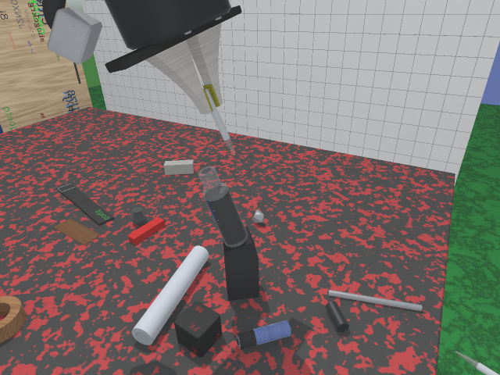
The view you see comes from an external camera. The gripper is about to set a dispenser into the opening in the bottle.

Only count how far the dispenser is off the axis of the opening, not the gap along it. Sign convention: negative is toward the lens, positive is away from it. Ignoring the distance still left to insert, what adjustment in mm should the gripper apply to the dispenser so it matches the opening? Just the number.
-4.4
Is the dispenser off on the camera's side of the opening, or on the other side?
the other side
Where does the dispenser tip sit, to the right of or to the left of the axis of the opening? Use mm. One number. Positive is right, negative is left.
29.0
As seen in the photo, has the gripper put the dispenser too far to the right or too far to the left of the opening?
It has put it too far to the right.
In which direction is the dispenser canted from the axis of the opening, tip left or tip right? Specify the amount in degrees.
4.1° right
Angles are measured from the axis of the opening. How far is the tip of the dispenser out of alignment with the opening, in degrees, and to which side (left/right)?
4.1 degrees, right
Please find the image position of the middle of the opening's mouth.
[206, 170]
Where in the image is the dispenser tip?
[234, 155]
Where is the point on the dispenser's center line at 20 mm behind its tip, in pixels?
[226, 137]
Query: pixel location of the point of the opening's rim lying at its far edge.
[205, 168]
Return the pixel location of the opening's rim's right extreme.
[211, 168]
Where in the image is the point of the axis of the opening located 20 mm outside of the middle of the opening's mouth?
[197, 151]
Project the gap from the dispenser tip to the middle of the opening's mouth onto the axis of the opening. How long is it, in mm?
1.6 mm
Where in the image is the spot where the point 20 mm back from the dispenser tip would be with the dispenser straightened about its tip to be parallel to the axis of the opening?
[227, 135]
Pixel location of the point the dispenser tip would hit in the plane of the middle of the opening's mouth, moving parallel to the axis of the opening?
[235, 156]
